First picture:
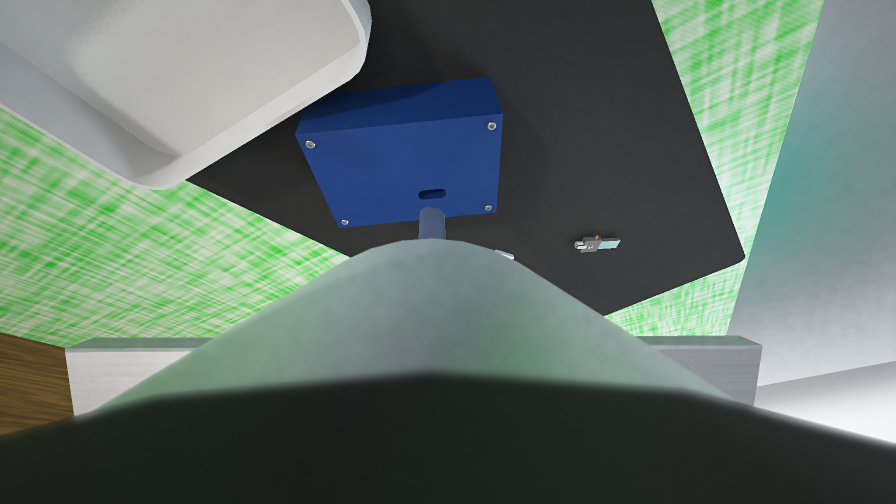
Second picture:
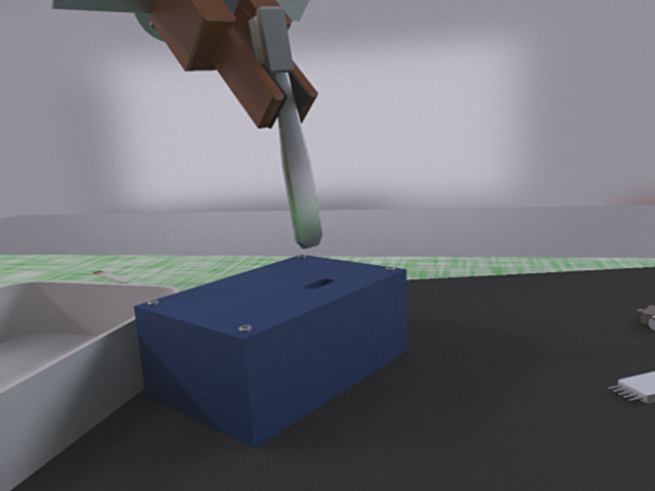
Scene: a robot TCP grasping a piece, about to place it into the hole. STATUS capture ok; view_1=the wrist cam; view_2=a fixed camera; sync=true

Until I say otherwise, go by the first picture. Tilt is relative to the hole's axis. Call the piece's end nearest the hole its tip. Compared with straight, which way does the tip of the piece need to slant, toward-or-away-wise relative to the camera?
Toward the camera
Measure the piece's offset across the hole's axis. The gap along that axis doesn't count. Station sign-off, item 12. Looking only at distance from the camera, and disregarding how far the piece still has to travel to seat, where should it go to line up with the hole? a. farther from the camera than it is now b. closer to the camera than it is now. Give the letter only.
a
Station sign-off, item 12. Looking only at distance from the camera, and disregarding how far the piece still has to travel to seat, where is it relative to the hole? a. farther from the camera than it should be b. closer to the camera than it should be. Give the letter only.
b
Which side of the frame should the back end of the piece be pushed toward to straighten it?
Right
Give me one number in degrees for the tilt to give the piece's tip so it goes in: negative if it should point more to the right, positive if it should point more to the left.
+3°
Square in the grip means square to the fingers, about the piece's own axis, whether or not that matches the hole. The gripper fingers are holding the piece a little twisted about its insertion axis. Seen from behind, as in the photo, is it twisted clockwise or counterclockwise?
Clockwise
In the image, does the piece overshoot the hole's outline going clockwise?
Yes.
